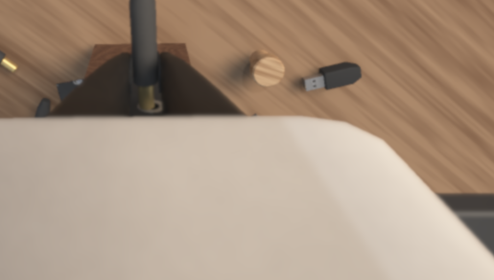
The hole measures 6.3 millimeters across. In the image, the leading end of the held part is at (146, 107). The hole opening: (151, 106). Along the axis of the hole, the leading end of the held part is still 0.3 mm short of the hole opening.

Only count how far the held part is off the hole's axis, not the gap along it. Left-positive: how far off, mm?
1.6 mm
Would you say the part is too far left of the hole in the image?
Yes
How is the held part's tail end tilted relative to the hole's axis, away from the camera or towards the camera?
Towards
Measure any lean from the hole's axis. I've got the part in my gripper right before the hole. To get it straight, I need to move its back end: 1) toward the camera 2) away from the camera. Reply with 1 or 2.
2
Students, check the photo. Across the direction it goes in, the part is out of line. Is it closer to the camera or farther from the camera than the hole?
Closer
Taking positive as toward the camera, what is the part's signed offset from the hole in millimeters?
+1.8 mm
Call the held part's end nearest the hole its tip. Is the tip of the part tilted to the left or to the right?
The tip is tilted to the right.
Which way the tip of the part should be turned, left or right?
It should be turned to the left.
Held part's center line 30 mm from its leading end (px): (143, 30)
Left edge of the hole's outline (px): (142, 106)
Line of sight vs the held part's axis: 59°
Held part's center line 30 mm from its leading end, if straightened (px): (146, 28)
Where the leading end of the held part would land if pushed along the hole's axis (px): (146, 108)
